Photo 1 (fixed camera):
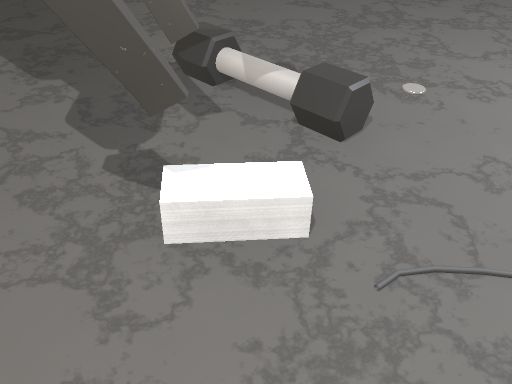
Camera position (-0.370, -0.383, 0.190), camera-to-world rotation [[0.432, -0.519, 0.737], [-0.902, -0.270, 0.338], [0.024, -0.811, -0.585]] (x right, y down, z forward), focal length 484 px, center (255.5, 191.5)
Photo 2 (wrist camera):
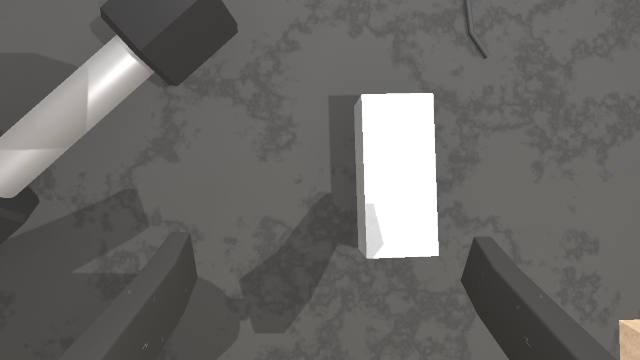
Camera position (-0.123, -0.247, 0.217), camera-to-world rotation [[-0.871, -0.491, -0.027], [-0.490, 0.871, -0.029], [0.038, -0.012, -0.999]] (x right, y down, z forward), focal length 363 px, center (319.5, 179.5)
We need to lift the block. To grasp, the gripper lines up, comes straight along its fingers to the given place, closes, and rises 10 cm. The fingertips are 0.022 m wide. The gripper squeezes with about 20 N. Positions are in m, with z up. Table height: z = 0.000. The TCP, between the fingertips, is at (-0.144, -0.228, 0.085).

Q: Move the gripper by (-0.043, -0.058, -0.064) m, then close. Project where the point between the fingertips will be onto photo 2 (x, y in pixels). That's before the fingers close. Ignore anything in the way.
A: (443, 179)

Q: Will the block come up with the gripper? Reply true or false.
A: true

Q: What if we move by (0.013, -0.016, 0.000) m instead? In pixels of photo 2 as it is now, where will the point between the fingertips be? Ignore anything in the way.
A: (322, 202)

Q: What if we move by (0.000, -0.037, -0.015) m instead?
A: (374, 170)

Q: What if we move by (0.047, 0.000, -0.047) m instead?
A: (241, 191)

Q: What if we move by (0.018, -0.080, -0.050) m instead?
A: (371, 81)
